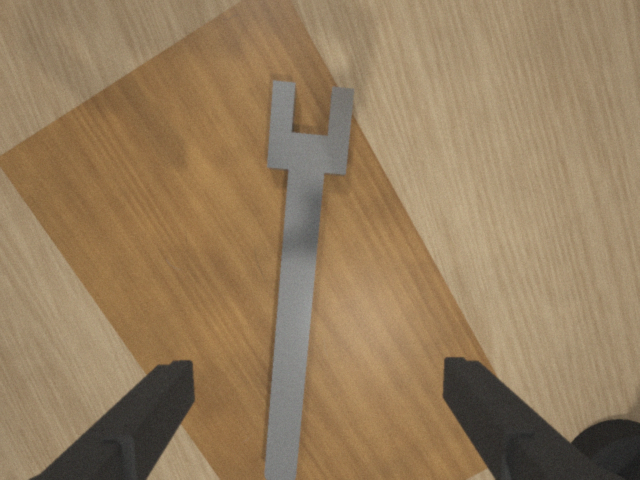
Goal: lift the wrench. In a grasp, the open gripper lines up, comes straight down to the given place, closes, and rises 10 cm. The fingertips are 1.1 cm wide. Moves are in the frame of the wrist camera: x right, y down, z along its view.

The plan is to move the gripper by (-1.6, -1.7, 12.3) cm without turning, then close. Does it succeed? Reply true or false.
false

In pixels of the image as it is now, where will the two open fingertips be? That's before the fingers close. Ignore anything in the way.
(242, 278) and (351, 276)
